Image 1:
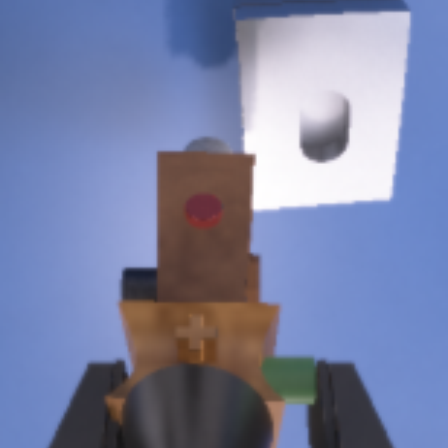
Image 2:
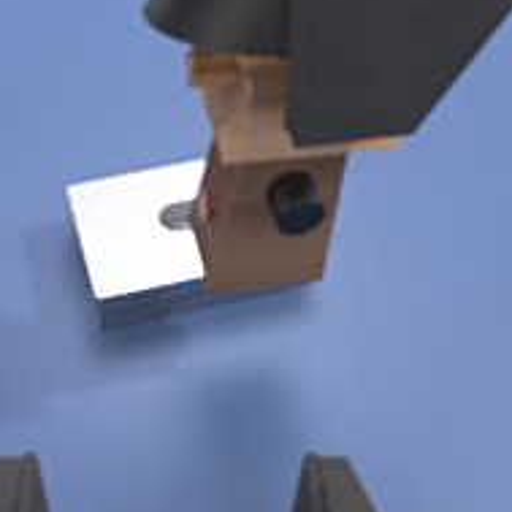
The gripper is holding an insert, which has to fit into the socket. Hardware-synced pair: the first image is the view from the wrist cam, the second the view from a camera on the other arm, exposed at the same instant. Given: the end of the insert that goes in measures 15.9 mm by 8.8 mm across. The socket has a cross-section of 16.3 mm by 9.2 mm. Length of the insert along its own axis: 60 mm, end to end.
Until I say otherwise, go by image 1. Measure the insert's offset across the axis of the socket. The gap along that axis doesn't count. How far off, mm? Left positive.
22 mm

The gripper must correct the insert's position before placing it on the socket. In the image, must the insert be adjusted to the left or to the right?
To the right

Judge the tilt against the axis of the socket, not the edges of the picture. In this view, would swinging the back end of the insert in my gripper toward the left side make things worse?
Yes

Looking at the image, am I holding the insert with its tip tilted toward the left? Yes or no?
No

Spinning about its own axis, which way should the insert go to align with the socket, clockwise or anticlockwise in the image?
It should go anticlockwise.

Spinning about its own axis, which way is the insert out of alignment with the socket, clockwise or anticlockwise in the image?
It's out clockwise.

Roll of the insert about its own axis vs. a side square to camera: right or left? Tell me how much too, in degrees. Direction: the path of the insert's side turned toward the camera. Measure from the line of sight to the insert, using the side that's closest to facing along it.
left, 3°

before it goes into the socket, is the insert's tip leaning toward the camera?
yes
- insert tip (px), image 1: [208, 169]
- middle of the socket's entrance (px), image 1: [325, 128]
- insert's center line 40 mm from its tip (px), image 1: [200, 376]
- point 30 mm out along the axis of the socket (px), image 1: [356, 248]
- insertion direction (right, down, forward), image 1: [-0.04, -0.68, 0.73]
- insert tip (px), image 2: [247, 270]
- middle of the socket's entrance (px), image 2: [198, 213]
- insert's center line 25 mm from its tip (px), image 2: [275, 162]
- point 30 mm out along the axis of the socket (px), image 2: [202, 82]
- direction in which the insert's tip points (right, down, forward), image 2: [-0.08, 0.60, 0.79]
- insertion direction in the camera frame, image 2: [0.01, 0.63, 0.78]
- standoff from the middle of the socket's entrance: 0.7 cm
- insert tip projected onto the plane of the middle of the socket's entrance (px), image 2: [244, 296]
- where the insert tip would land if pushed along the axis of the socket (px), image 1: [207, 145]

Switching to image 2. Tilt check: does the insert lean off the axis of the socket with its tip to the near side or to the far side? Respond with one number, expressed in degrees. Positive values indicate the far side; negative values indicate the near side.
2
